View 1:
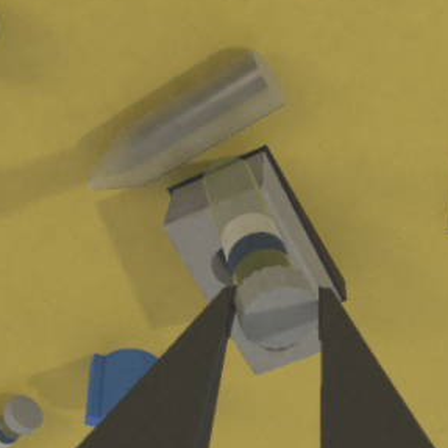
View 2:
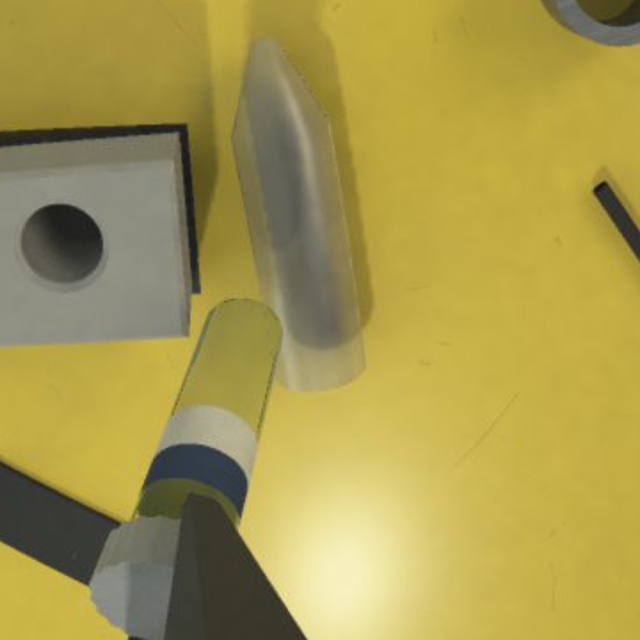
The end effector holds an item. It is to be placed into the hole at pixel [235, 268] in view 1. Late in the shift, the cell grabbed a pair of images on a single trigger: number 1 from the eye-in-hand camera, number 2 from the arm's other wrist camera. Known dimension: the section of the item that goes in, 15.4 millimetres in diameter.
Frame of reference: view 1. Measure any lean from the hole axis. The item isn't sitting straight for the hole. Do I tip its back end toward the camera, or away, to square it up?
Toward
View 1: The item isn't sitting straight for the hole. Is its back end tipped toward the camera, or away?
Away
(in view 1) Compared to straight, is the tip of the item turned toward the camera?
Yes
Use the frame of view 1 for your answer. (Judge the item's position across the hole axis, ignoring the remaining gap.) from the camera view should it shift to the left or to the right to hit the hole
to the right
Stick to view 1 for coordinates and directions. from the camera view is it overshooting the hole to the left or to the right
to the left
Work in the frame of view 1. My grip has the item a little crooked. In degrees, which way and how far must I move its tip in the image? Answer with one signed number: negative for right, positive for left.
-15°
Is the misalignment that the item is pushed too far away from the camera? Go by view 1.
No
